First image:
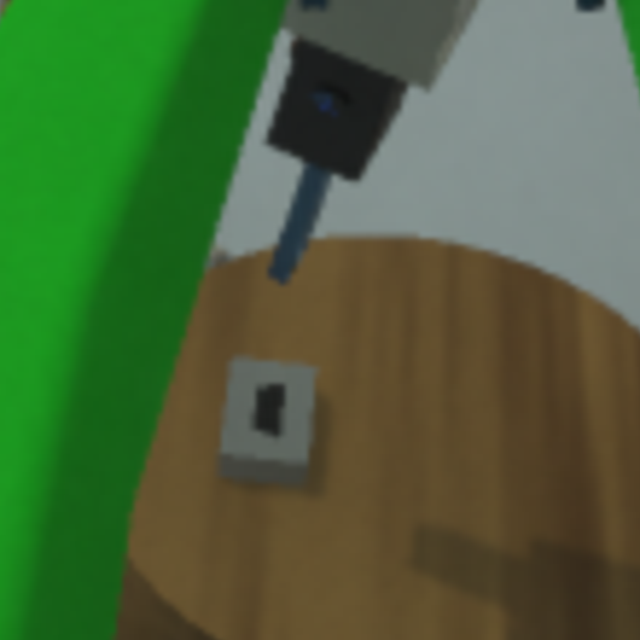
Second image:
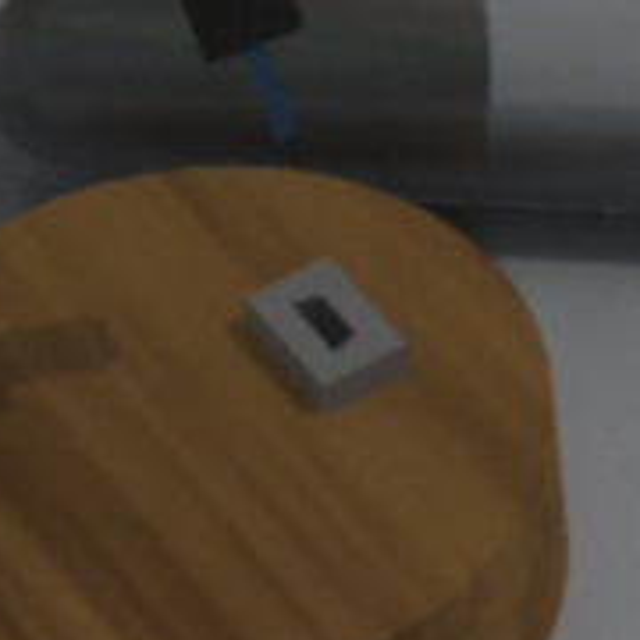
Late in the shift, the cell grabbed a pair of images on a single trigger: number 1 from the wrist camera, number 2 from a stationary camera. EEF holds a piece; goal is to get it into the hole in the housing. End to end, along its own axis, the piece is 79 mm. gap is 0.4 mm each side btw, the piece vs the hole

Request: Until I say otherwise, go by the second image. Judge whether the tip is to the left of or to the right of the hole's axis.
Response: left
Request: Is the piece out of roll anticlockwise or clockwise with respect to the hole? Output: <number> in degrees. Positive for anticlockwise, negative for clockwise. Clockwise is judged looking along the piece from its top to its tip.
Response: -15
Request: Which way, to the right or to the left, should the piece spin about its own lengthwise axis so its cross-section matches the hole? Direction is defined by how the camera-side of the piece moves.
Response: right
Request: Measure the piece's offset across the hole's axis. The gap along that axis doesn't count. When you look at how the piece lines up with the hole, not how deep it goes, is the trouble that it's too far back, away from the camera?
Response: Yes
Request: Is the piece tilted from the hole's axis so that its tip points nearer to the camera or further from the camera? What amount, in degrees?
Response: further, 8 degrees
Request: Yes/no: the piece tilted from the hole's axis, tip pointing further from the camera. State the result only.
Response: yes
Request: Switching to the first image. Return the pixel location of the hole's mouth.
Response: [268, 409]
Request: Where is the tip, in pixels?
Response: [285, 264]
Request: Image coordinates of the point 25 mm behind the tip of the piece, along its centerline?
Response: [362, 44]
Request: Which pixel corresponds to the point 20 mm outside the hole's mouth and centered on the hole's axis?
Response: [284, 262]
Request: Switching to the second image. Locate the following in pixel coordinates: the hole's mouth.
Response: [325, 320]
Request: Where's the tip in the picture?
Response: [278, 112]
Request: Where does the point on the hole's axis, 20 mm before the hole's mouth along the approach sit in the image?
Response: [299, 151]
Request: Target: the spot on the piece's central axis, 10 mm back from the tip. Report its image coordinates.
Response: [250, 36]
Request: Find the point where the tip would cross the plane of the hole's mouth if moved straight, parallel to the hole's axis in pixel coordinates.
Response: [307, 303]
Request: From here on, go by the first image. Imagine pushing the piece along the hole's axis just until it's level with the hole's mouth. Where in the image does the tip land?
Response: [268, 429]
